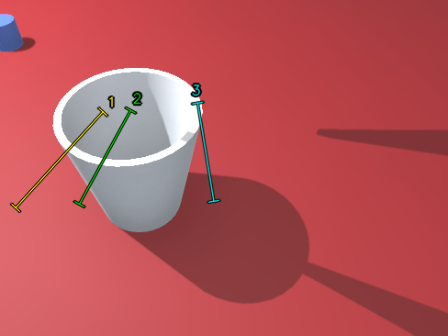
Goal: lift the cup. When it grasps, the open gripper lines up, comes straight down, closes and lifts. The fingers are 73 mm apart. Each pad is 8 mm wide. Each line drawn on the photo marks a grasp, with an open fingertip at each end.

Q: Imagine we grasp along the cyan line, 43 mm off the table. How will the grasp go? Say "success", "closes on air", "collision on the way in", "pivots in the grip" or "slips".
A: slips
